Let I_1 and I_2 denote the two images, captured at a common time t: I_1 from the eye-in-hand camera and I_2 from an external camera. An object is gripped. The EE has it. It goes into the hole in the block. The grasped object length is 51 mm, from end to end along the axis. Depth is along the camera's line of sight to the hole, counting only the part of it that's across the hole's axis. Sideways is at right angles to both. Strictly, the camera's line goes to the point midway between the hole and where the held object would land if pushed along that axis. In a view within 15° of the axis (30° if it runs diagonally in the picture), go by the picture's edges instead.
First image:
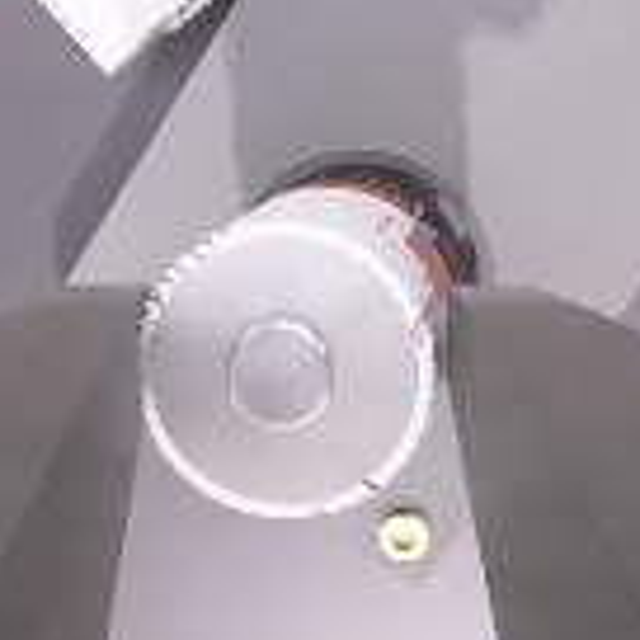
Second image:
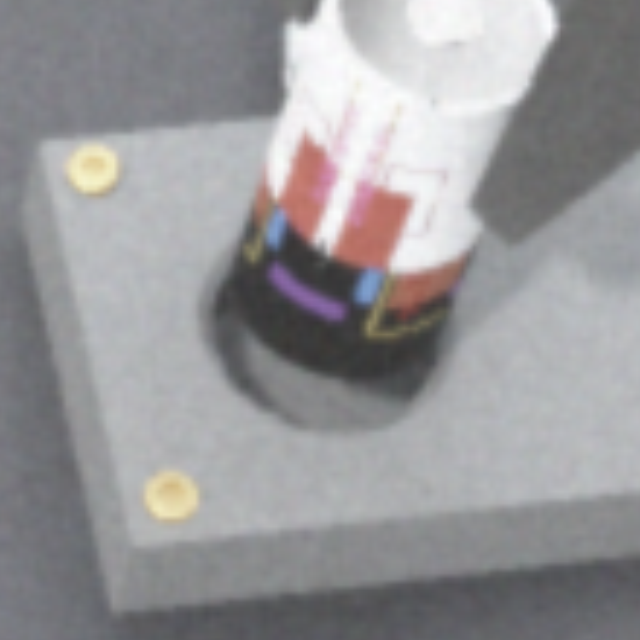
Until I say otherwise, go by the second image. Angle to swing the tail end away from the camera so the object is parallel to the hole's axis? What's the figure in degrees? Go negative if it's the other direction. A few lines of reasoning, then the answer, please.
If it were straight, the object would be seen about 34° from end-on
It's seen about 40° from end-on
Its tail end leans 40 - 34 = 6° further from the camera, so its tip points nearer to the camera
Final answer: -6
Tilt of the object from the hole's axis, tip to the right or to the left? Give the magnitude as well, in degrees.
Left, 1°
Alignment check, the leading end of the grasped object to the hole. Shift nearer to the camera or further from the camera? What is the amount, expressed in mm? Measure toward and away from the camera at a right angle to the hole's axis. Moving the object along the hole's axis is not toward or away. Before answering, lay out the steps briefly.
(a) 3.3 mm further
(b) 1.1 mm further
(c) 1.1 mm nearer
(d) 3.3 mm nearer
The second image: tip at (337, 294), hole at (328, 322)
The first image: tip at (353, 282), hole at (361, 280)
Let g be the gap along the axis, d the offset away from the second image's camera, and s the offset to the right in the second image
s ≈ 0.0 mm
In the second image it looks 3.5 mm out along the axis: 0.55 g + 0.84 d = 3.5
In the first image it looks 0.5 mm out along the axis: 0.27 g - 0.68 d - 0.68 s = 0.5
Solving: g = 4.7 mm, d = 1.1 mm
Final answer: c
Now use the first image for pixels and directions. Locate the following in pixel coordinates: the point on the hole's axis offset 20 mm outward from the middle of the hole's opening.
(346, 329)
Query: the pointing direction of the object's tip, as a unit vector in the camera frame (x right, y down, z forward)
[0.16, -0.18, 0.97]
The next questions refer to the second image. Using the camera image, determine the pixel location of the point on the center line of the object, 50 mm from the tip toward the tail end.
(442, 19)
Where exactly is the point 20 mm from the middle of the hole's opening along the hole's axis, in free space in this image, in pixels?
(359, 232)
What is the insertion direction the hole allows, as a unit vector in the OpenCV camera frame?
[-0.04, 0.47, 0.88]
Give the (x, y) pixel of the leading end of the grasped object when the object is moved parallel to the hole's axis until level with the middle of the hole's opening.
(330, 314)
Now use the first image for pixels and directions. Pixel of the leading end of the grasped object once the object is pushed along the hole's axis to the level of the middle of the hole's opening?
(356, 271)
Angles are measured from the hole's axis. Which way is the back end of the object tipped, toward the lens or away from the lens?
Toward the lens
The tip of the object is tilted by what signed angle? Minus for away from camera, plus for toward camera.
-5°
